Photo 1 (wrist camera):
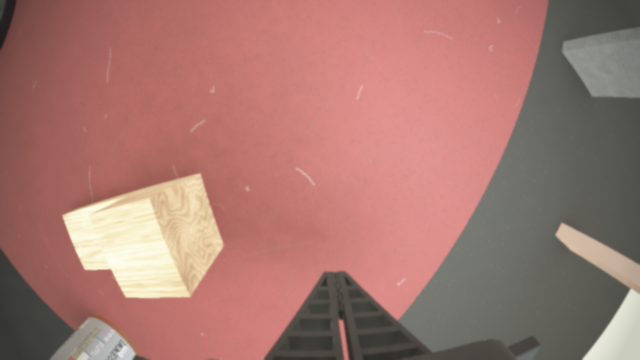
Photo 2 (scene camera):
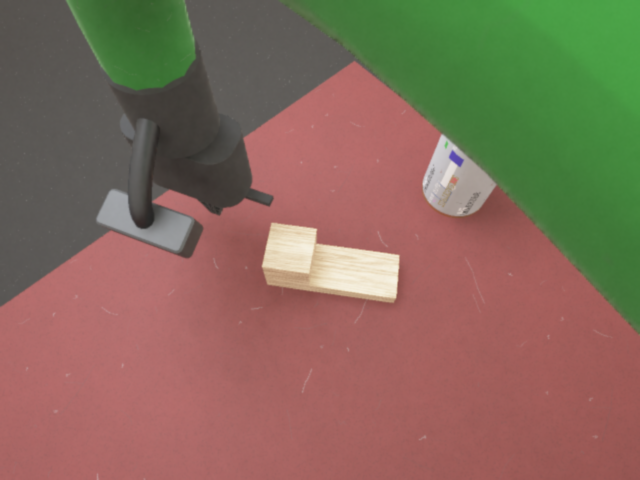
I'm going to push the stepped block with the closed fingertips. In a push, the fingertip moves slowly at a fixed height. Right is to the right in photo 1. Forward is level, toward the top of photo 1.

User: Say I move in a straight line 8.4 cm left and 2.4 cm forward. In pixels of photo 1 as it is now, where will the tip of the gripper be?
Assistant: (155, 223)

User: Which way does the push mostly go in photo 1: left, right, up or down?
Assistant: left

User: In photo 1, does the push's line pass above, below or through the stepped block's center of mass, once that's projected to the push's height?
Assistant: Above it

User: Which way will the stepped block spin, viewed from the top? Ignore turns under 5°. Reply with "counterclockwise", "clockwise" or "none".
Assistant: counterclockwise
